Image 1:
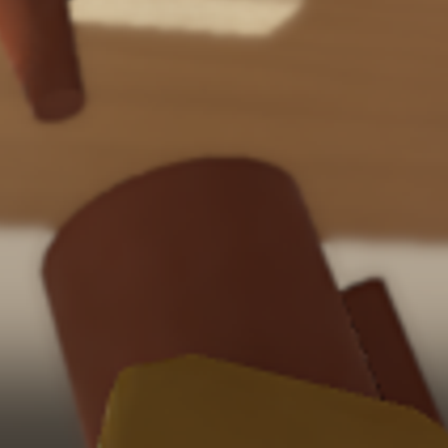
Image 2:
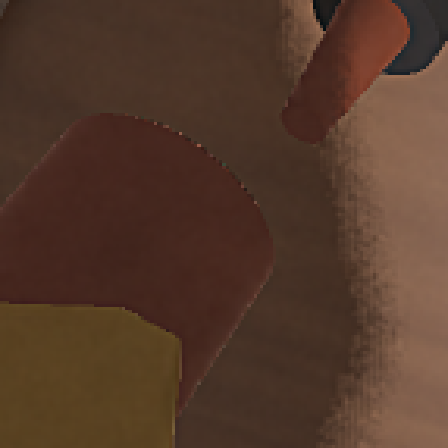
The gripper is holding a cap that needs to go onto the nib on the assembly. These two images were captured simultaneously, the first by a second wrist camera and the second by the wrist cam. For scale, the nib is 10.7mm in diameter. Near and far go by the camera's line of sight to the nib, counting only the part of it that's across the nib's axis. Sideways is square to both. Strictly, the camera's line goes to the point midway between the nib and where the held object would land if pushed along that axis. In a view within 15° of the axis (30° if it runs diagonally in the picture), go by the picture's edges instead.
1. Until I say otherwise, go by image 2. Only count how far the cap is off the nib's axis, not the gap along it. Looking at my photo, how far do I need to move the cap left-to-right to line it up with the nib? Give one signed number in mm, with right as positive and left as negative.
+3.9 mm
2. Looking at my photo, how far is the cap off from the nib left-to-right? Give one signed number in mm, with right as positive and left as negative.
-3.9 mm
